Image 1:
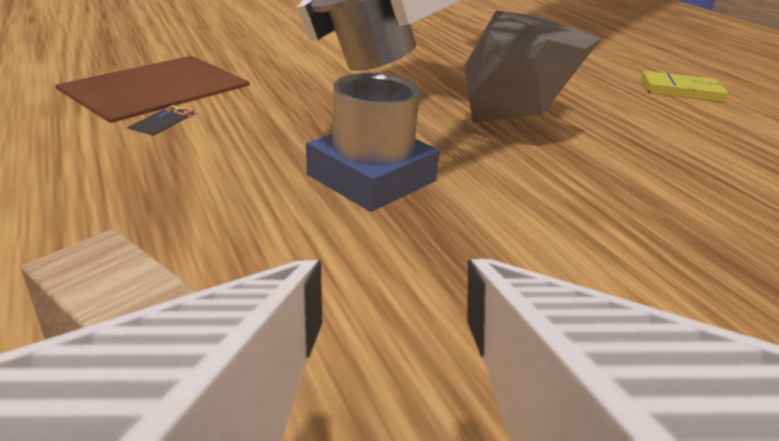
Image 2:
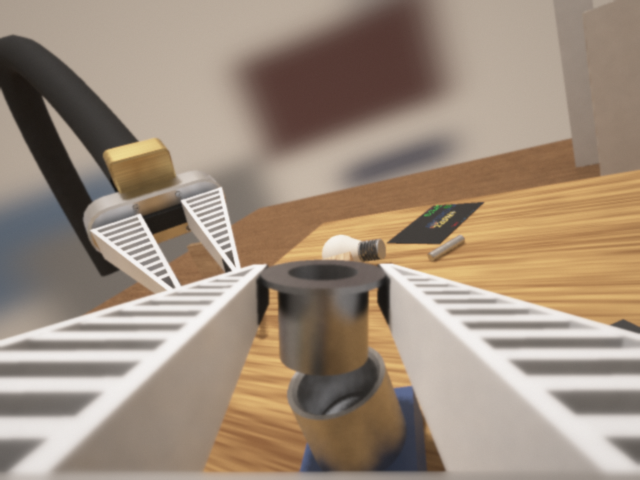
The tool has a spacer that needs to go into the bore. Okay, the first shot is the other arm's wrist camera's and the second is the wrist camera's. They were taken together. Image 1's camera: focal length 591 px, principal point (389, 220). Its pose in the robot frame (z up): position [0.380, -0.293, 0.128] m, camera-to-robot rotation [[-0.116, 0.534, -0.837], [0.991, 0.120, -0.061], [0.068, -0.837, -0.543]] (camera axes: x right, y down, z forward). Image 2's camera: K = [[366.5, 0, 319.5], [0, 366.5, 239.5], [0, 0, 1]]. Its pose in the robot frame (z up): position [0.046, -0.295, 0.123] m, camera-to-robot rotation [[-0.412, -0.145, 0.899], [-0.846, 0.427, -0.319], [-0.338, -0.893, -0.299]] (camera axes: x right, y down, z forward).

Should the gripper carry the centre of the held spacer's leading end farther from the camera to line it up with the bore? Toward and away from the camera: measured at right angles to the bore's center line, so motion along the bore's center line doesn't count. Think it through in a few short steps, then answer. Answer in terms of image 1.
Image 1: bottom at (381, 55), bore at (376, 87)
Image 2: bottom at (323, 353), bore at (335, 377)
Let g be the gap along the axis, d the offset away from image 1's camera, and s the offset to the right in image 1
s ≈ 1.3 mm
In image 1 it looks 12.5 mm out along the axis: 0.94 g + 0.35 d = 12.5
In image 2 it looks 8.2 mm out along the axis: 0.8 g - 0.57 d - 0.2 s = 8.2
Solving: g = 12.4 mm, d = 2.5 mm
Answer: No
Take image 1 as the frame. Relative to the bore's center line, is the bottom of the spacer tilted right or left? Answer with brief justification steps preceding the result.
Bottom at (381, 55)
20 mm back along its center line: (365, 5)
If it were straight, that would be at (385, 3)
The difference has a component of 19.4 px left
At about 2.62 px/mm, that's 19.4 / 2.62 = 7.4 mm
Its top leans asin(7.4 / 20) = 22° that way, so its bottom points right
Answer: Right
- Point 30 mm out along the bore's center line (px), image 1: (381, 11)
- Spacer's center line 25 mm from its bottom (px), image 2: (323, 278)
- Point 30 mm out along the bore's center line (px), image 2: (304, 303)
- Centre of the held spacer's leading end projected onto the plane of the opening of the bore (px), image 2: (336, 382)
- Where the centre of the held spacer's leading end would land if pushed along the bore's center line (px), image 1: (380, 85)
